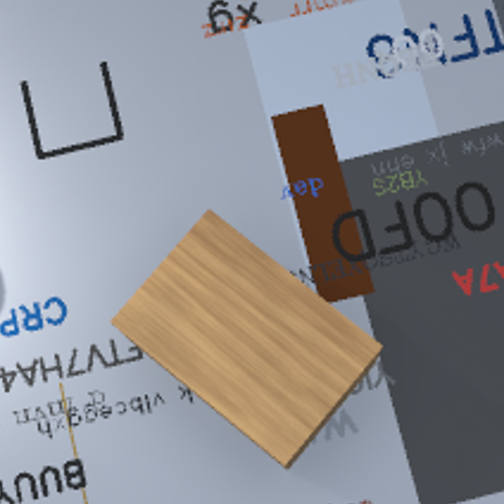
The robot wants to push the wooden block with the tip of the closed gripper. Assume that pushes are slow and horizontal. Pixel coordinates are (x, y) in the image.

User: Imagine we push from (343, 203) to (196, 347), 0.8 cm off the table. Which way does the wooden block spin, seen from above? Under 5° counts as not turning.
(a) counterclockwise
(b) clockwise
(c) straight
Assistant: a
